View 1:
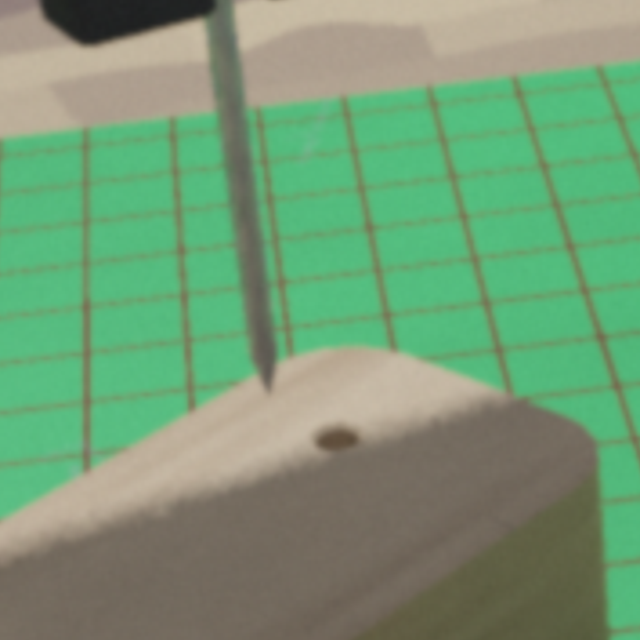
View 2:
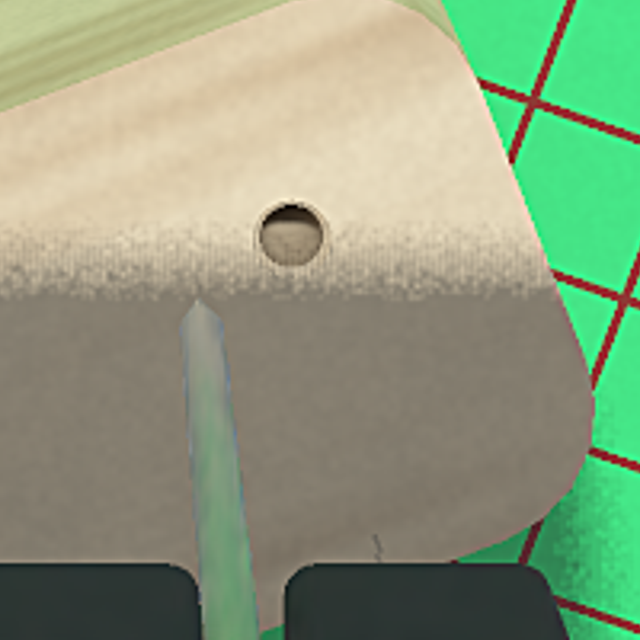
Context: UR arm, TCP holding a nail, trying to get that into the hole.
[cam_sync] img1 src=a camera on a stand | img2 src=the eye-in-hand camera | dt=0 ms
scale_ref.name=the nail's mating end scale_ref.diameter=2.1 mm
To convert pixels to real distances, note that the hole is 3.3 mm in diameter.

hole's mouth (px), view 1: (337, 436)
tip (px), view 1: (269, 393)
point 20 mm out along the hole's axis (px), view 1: (306, 183)
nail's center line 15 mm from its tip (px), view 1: (243, 199)
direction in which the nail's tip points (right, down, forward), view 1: [0.08, 0.84, 0.53]
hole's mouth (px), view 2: (292, 239)
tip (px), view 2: (198, 301)
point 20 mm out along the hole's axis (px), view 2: (330, 433)
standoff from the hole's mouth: 5.5 mm
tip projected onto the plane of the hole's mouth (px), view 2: (194, 253)
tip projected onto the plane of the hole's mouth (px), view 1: (278, 461)
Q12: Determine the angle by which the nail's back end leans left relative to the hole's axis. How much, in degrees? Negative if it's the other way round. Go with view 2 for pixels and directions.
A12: 0
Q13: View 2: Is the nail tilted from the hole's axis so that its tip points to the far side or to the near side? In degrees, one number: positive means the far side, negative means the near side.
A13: 0
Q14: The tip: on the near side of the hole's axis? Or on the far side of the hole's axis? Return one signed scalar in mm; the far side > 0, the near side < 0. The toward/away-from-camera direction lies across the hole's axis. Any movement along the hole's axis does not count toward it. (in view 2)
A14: 0.0
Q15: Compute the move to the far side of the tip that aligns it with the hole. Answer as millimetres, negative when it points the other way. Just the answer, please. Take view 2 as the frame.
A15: 0.0
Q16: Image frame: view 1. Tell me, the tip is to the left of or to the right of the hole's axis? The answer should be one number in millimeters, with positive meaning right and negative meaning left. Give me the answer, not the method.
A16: -4.4
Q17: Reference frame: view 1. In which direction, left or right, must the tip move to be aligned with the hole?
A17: right
